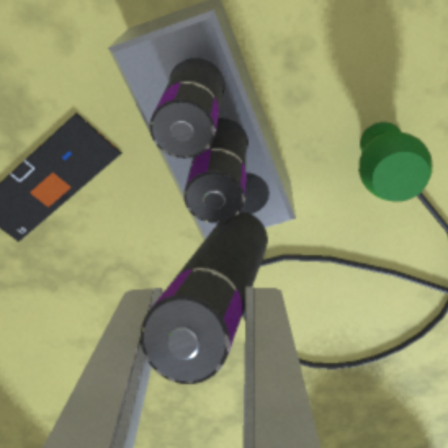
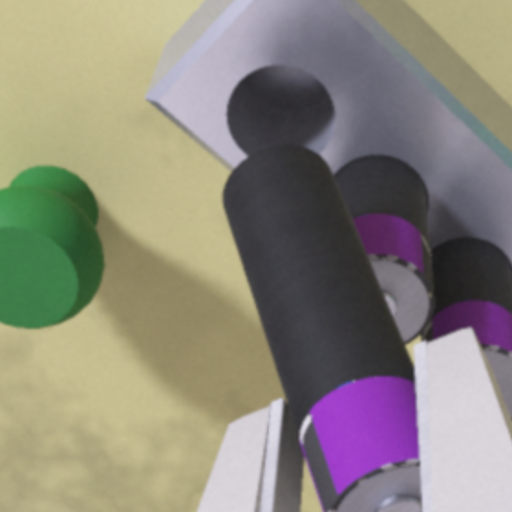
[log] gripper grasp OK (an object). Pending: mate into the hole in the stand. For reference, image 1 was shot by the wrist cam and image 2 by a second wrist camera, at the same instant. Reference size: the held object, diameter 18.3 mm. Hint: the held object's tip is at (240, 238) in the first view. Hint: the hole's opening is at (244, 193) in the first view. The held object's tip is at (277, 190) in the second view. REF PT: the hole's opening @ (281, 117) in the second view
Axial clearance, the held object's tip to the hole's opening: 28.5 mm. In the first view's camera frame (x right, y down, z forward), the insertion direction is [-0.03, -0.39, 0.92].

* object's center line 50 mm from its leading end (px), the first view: (203, 306)
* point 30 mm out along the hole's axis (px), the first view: (242, 243)
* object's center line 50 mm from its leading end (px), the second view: (364, 421)
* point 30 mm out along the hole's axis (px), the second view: (270, 190)
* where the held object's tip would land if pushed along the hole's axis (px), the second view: (287, 120)
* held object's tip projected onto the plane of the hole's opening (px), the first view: (242, 191)
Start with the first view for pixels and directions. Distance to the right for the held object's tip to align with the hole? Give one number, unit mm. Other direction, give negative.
0.8
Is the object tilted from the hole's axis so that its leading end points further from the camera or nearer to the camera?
further
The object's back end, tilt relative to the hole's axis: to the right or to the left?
left
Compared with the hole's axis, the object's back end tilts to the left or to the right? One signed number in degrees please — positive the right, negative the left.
-9
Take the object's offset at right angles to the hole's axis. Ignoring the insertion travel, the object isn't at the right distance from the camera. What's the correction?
Move it farther from the camera.
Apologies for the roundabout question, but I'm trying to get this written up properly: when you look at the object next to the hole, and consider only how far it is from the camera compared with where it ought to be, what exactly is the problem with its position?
It's too close to the camera
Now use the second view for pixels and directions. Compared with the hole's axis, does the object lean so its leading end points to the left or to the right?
left
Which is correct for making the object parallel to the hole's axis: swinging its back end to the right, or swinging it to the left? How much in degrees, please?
left, 18°
